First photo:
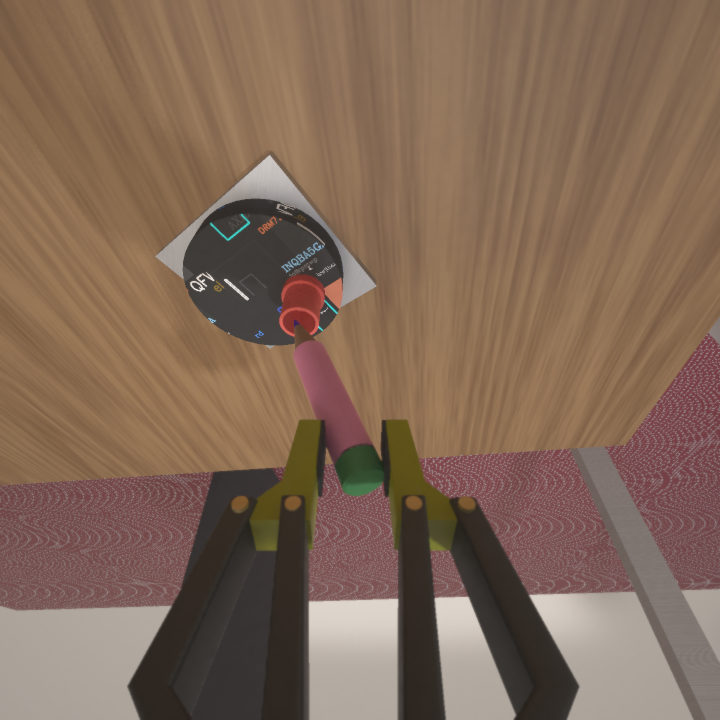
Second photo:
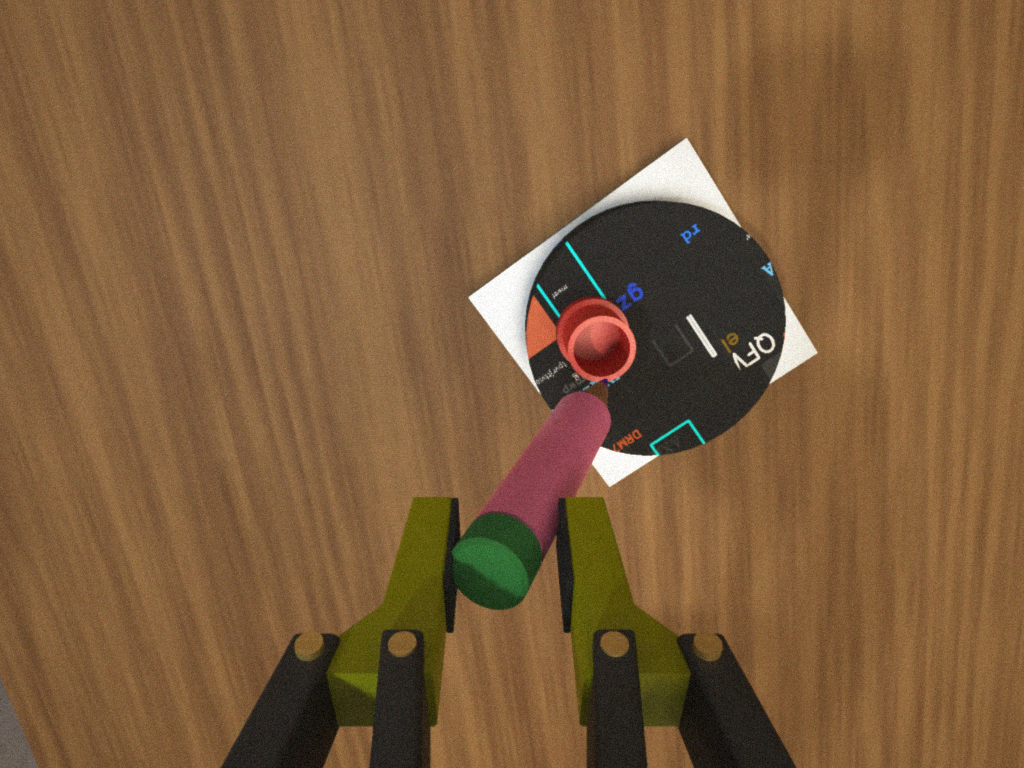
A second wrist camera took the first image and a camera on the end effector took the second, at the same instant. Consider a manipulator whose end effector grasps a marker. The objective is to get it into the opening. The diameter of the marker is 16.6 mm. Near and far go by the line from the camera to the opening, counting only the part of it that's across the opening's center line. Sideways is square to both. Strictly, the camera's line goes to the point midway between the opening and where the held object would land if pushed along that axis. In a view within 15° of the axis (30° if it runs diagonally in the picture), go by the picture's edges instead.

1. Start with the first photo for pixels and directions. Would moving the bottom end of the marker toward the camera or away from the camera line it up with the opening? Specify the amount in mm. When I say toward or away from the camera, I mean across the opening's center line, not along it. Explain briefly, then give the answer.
The first photo: leading end at (295, 320), opening at (299, 323)
The second photo: leading end at (605, 380), opening at (601, 349)
Let g be the gap along the axis, d the offset away from the first photo's camera, and s the offset to the right in the first photo
s ≈ -2.4 mm
In the first photo it looks -0.8 mm out along the axis: 0.66 g + 0.75 d + 0.01 s = -0.8
In the second photo it looks 9.5 mm out along the axis: 0.27 g - 0.69 d - 0.68 s = 9.5
Solving: g = 8.2 mm, d = -8.2 mm
So: Away, 8.2 mm

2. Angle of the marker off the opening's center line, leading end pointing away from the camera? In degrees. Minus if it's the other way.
11

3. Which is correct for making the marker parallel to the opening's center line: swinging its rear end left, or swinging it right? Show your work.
Leading end at (295, 320)
50 mm back along its center line: (320, 378)
If it were straight, that would be at (283, 391)
The difference has a component of 34.2 px right
At about 2.19 px/mm, that's 34.2 / 2.19 = 15.6 mm
Its rear end leans asin(15.6 / 50) = 18° that way, so its leading end points left
So: Left

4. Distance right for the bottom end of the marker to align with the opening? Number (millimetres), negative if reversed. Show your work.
Leading end at (295, 320), opening at (299, 323)
Gap along the axis ≈ 8.3 mm
Pushed straight in, it lands at (296, 311)
Its miss has a component of 4.2 px left
Scale that way ≈ 1.75 px/mm
Offset = 4.2 / 1.75 = 2.4 mm
So: 2.4
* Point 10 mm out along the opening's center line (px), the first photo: (297, 334)
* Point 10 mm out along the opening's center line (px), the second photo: (606, 356)
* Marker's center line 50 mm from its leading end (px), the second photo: (565, 447)
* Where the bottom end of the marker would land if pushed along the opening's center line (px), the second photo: (602, 373)
